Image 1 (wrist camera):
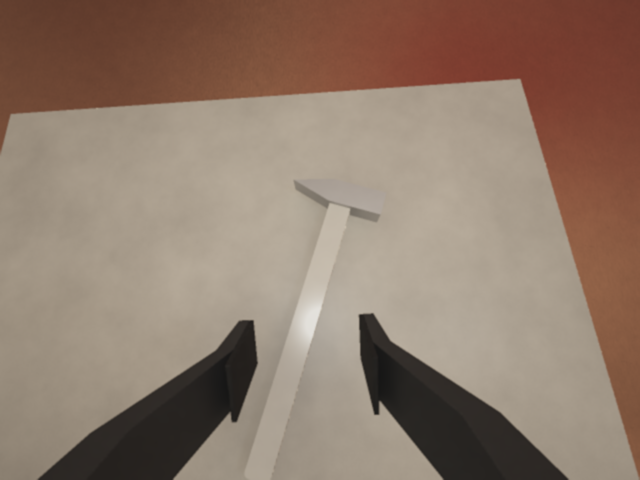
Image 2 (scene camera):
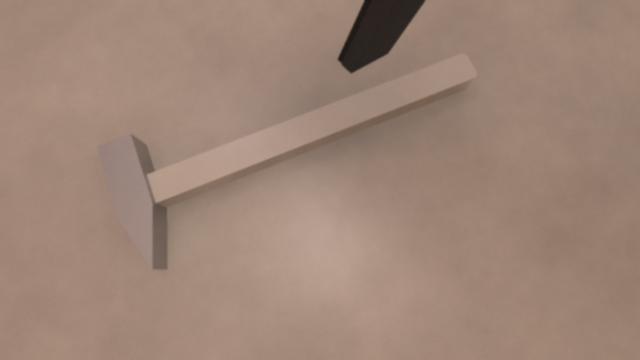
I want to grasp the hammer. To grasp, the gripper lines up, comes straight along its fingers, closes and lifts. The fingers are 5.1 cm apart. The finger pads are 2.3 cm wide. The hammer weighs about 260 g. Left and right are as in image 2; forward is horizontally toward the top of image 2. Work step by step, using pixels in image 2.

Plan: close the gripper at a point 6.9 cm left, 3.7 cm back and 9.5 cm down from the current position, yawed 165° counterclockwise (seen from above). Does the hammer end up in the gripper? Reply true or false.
Open fingertips: [186, 132] and [219, 203]
Their height above the table: 1.2 cm
Way in: clear.
The fingers overlap it by 0.9 cm from their tips.
Width at the pads: 1.9 cm
Once gripped, the pads press on it head-on.
Weight: about 260 g
Center of mass: [165, 182]
The pads can hold that.
Answer: true
